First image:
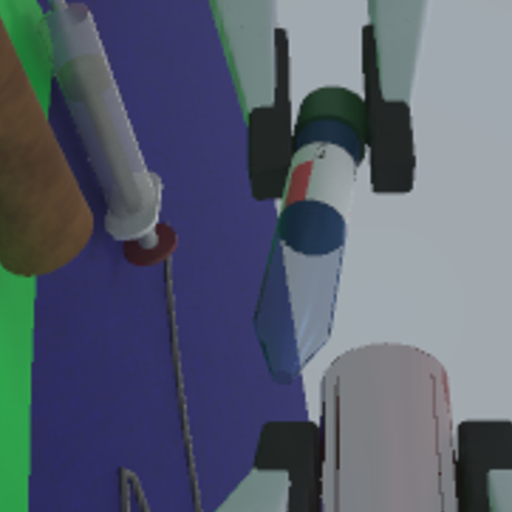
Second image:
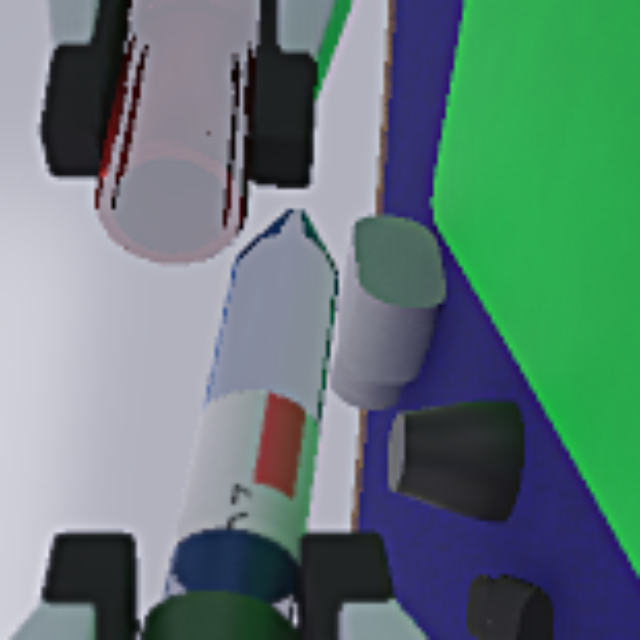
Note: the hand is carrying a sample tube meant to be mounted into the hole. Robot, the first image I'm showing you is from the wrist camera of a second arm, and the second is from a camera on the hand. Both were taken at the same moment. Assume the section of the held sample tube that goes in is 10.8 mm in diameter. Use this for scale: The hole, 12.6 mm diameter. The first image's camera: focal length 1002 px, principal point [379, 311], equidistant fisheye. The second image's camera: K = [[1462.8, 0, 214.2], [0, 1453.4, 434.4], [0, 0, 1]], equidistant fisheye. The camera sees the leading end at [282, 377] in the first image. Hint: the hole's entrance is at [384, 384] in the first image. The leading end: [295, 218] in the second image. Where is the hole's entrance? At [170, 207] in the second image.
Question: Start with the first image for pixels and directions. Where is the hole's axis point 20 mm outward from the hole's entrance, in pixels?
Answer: [381, 278]
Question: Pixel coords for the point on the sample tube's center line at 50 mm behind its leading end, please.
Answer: [325, 160]
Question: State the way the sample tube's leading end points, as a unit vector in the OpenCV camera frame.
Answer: [-0.07, 0.67, -0.74]
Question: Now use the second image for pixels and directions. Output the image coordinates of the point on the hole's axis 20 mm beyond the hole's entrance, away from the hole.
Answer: [154, 328]
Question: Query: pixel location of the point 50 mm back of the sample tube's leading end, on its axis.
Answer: [230, 595]
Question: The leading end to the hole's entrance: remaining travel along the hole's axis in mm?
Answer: 1.4 mm
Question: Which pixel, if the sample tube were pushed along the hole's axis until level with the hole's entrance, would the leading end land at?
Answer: [295, 210]
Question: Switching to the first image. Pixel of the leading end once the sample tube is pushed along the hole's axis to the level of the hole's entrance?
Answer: [281, 385]
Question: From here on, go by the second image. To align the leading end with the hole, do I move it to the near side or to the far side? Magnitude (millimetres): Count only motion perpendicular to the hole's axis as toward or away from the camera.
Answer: far side, 0.8 mm
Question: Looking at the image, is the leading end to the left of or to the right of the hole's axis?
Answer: right
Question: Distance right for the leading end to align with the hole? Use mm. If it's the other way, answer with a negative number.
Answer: -13.2
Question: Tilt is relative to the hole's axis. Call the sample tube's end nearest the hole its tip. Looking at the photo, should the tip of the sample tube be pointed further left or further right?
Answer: It should be pointed further left.
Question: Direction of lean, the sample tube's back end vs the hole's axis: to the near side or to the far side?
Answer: far side
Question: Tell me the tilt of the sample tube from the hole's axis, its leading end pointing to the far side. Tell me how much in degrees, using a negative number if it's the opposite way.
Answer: -2
